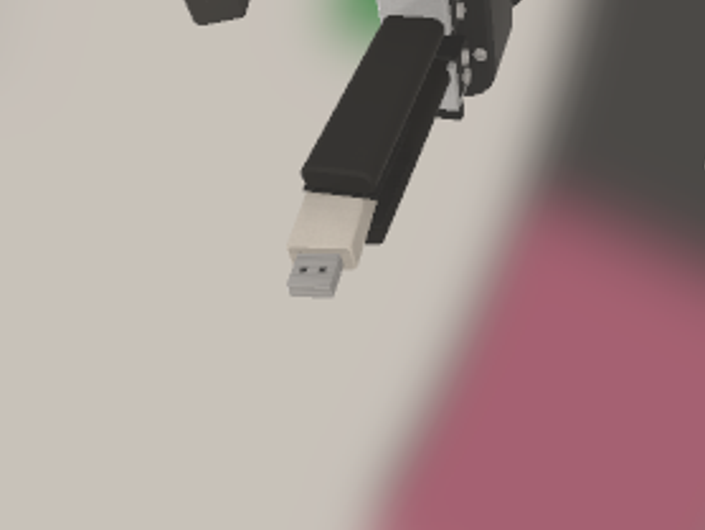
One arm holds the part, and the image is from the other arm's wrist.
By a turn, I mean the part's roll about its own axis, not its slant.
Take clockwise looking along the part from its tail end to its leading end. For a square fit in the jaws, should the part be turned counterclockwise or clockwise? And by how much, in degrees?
Counterclockwise, 4 degrees
